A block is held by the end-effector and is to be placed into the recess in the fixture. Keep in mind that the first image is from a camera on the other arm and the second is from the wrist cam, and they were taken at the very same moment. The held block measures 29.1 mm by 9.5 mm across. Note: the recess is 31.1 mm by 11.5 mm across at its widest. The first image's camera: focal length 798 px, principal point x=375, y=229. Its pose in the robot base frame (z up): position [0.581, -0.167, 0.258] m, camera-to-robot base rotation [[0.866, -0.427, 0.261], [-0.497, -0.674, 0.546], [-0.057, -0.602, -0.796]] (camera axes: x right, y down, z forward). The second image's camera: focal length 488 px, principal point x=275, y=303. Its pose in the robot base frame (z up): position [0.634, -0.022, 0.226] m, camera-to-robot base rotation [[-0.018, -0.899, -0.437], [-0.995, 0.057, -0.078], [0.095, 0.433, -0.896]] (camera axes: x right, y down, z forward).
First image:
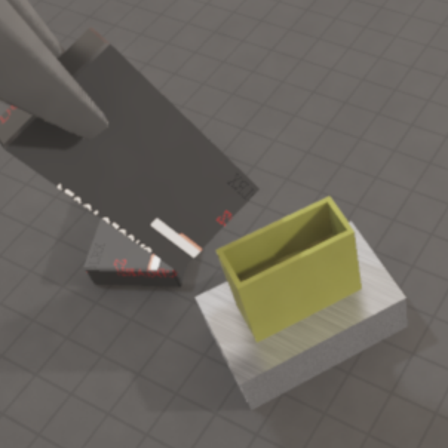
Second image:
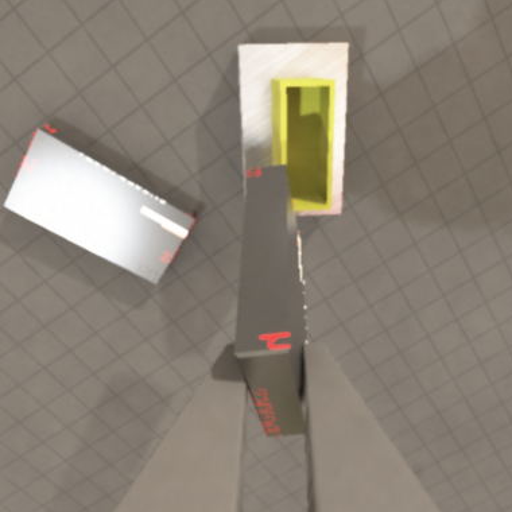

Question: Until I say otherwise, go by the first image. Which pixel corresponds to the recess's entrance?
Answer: x=285, y=240

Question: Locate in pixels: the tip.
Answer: x=212, y=222

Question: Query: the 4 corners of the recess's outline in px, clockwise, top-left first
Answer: x=222, y=251, x=327, y=201, x=347, y=230, x=240, y=282

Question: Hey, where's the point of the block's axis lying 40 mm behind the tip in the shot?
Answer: x=106, y=134

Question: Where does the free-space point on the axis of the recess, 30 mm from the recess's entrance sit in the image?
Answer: x=266, y=164

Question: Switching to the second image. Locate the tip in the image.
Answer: x=276, y=213

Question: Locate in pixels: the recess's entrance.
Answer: x=307, y=149

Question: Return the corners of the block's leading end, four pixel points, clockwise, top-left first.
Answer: x=250, y=170, x=283, y=165, x=299, y=250, x=271, y=254

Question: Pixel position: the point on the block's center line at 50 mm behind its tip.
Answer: x=277, y=366

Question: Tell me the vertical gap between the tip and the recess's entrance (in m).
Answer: 0.008 m

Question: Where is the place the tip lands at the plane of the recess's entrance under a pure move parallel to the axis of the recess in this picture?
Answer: x=274, y=205

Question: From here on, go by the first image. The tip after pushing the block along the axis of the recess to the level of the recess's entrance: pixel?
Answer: x=218, y=241

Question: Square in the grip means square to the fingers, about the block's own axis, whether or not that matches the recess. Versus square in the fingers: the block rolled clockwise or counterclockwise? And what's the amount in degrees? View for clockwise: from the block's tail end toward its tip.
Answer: counterclockwise, 10°

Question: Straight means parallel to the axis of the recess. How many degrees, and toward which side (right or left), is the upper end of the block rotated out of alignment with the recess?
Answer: 22° to the left

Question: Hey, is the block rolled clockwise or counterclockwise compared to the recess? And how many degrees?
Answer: counterclockwise, 10°

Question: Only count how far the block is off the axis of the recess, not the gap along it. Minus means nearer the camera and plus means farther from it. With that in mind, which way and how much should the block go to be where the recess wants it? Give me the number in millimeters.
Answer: -6 mm
